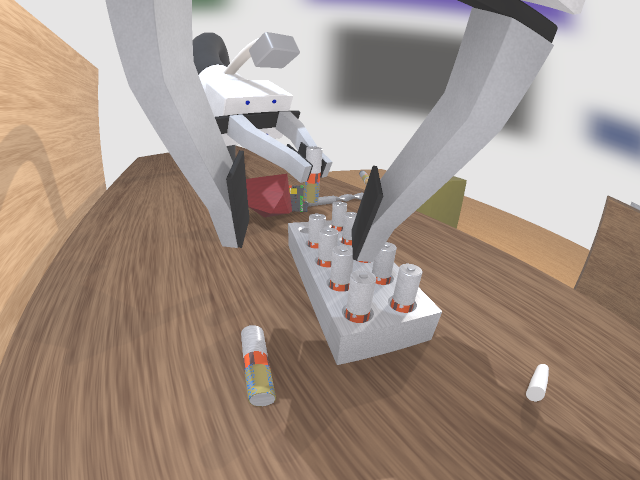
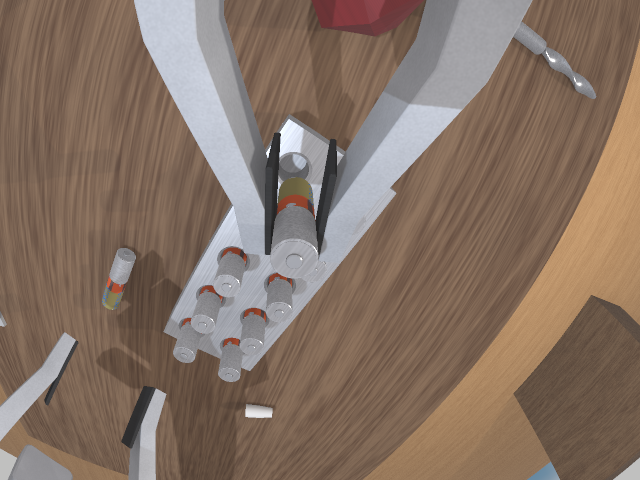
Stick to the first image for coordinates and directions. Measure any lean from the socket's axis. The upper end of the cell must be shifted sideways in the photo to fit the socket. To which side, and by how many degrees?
Left, 2°

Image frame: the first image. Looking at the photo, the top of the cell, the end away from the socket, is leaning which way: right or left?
right

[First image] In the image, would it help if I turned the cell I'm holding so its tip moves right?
Yes

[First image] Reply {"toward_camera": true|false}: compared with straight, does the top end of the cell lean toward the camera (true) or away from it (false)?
{"toward_camera": true}

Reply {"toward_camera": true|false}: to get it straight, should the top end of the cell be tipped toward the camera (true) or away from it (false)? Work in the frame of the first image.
{"toward_camera": false}

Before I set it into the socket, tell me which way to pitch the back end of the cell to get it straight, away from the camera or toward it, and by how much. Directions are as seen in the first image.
Away from the camera by 4°

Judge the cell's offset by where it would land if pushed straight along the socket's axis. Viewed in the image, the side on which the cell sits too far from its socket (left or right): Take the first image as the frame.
Right

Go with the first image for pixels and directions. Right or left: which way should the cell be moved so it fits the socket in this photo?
left

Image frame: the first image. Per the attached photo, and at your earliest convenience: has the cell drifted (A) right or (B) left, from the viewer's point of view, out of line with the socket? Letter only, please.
A
